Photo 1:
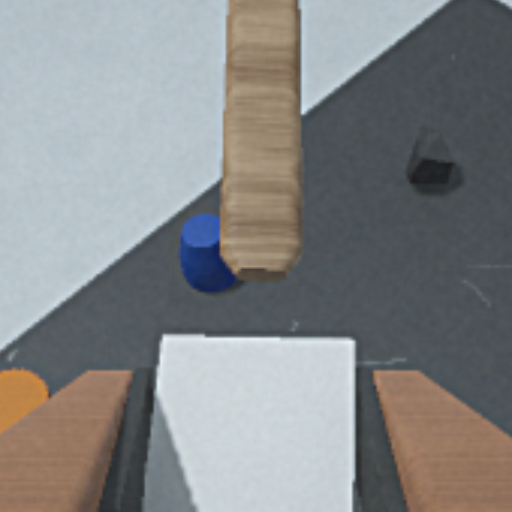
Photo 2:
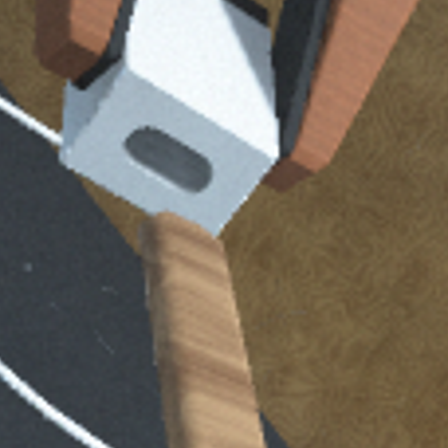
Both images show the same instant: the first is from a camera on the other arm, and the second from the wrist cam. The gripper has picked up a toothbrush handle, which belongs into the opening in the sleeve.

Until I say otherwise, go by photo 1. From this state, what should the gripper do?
Tilt the toothbrush handle's back end 3° right and 6° to the far side, pivoting on its leading end. Twist it 5° clockwise, as seen from its back end. Shift the toothbrush handle 1 mm right and 1 mm to the far side. Then push it straight in.
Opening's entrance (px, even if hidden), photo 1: (260, 378)
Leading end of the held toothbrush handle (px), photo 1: (260, 275)
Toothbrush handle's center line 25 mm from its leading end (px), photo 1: (262, 142)
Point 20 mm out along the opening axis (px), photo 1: (267, 268)
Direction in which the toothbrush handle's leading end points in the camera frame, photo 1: [-0.01, 0.86, -0.50]
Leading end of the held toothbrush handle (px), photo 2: (178, 227)
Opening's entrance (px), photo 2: (169, 161)
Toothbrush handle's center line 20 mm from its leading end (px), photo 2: (193, 310)
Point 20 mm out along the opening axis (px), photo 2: (168, 244)
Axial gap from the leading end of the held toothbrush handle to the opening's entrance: 17 mm
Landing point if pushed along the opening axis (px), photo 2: (179, 155)
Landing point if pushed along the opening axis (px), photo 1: (254, 371)
